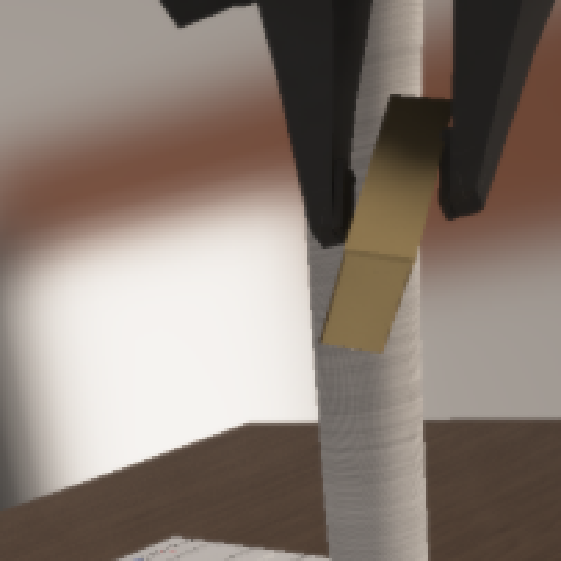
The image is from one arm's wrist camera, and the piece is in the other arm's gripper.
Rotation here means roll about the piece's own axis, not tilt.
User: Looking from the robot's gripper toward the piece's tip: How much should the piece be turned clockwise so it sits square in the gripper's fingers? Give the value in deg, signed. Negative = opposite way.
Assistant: +25
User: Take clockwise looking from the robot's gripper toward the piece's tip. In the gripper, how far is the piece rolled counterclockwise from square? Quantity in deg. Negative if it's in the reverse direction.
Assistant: +25
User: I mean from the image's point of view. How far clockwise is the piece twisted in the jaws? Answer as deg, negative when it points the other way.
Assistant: +25
